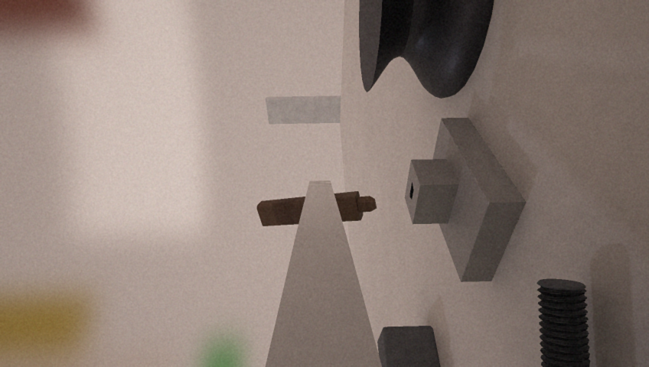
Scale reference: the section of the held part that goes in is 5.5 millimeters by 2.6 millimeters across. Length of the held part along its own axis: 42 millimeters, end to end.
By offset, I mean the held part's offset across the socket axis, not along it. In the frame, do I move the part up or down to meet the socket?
up
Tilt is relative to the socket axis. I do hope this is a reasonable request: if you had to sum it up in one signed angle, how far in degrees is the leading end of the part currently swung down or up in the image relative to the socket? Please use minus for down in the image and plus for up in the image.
+4°
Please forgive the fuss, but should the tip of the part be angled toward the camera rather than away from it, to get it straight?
No
